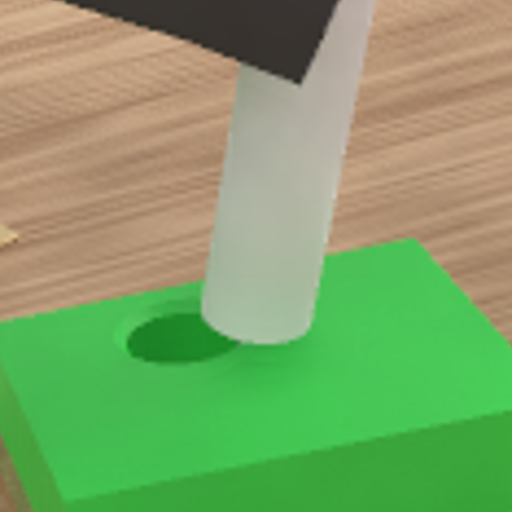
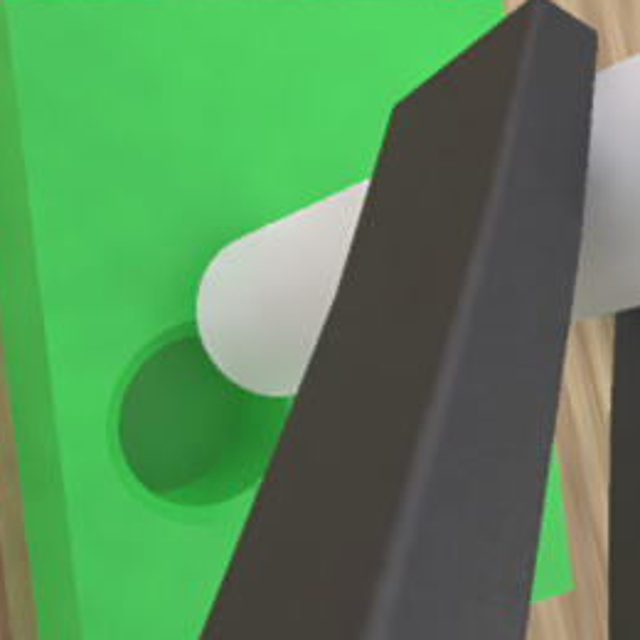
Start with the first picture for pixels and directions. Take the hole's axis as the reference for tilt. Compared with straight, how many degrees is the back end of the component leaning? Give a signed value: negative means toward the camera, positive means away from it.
-3°
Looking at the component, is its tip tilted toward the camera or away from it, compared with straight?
away
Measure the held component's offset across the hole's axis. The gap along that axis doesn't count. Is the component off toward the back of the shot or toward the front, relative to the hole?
Toward the front
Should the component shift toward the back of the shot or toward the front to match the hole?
Toward the back
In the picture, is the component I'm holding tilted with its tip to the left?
Yes
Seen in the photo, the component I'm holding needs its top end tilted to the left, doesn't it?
Yes
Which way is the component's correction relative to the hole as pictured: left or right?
Left
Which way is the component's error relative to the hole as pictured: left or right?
Right
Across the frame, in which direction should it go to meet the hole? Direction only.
left
